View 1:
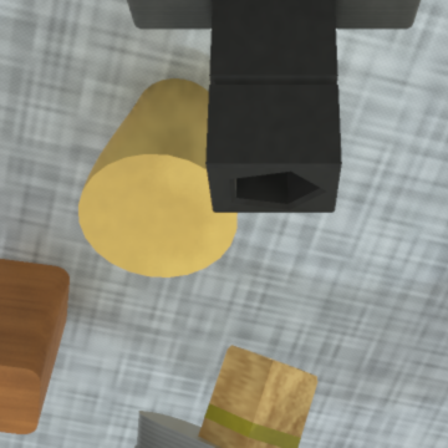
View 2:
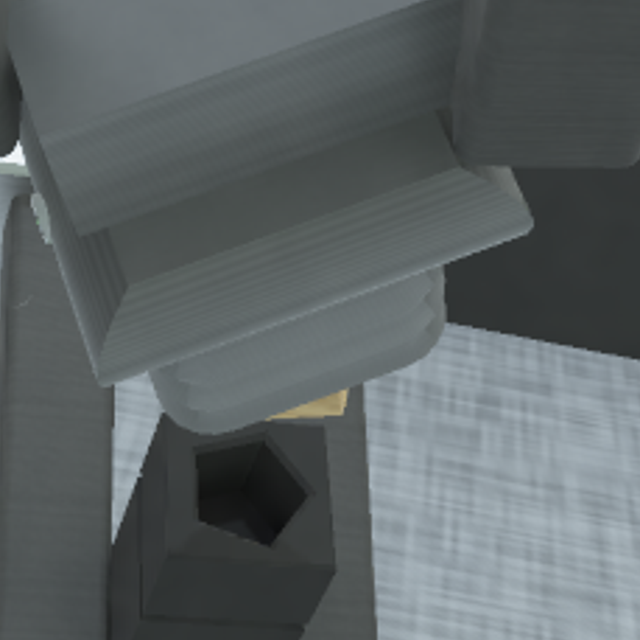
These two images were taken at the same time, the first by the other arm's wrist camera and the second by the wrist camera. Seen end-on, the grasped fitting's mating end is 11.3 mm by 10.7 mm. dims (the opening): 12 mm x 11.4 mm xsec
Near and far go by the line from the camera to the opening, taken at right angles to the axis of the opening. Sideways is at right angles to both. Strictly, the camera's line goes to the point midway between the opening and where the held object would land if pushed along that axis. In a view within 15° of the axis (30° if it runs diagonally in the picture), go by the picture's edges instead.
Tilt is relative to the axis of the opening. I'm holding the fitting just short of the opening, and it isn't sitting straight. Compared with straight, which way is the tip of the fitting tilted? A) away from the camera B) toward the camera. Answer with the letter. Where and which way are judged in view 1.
B
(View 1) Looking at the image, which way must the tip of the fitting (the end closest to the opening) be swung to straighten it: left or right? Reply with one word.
left
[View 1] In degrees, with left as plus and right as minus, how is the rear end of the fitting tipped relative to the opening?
+18.9°
